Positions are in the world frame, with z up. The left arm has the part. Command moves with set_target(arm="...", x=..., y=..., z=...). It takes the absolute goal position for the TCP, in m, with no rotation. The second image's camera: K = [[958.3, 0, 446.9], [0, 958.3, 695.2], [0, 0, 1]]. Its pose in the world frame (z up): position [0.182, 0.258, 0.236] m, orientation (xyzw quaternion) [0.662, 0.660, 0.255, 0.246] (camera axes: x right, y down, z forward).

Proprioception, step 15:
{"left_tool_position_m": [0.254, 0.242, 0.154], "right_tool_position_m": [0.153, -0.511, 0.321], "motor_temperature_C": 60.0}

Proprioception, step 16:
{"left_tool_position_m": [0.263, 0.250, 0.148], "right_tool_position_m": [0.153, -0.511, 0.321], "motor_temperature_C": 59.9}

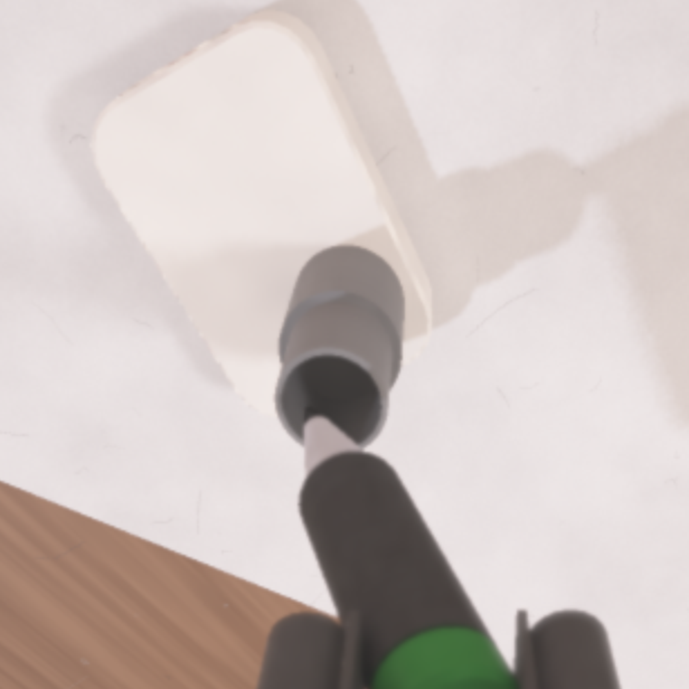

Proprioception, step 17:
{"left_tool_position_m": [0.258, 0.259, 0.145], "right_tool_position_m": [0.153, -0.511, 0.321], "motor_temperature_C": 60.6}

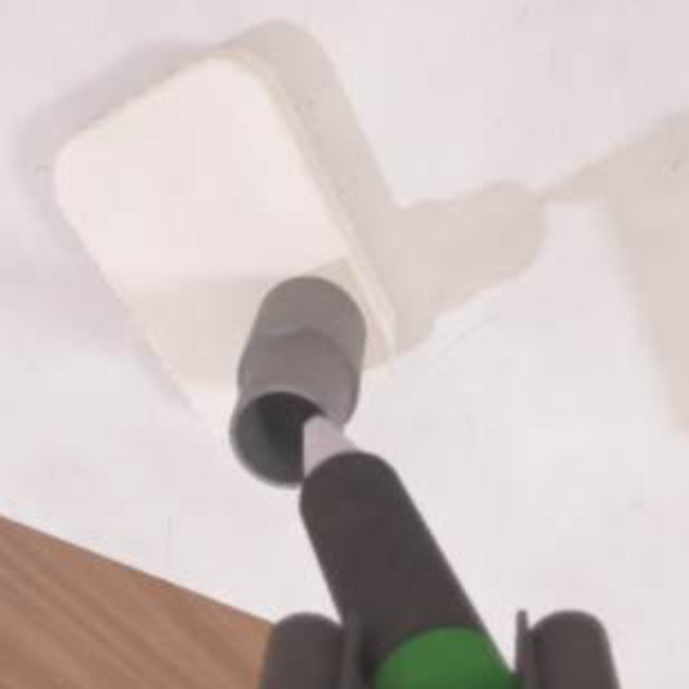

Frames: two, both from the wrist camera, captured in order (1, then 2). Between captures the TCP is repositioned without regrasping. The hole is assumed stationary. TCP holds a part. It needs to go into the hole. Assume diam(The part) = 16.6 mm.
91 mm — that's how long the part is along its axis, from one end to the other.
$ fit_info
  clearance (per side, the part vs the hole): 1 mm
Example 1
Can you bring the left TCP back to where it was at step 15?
set_target(arm="left", x=0.254, y=0.242, z=0.154)
